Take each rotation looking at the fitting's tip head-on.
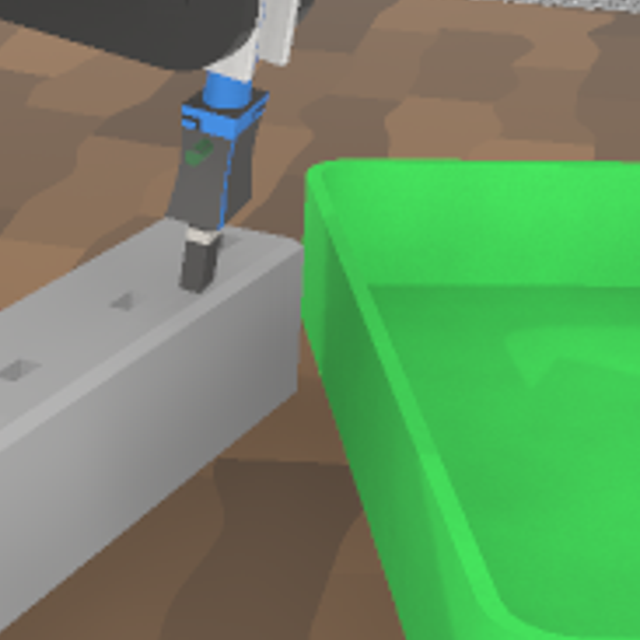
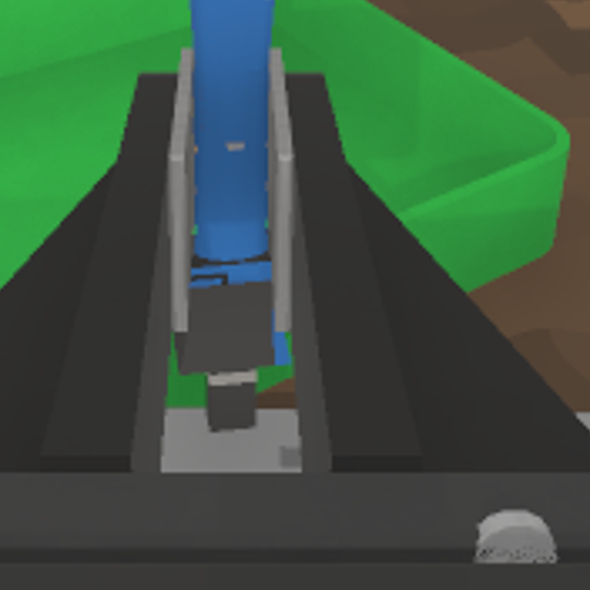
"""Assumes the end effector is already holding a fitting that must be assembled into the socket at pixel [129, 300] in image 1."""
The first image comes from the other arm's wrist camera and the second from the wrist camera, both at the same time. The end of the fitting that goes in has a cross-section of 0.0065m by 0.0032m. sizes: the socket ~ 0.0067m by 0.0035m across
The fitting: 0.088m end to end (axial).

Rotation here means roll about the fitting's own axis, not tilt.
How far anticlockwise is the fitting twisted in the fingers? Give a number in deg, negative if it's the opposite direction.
-9
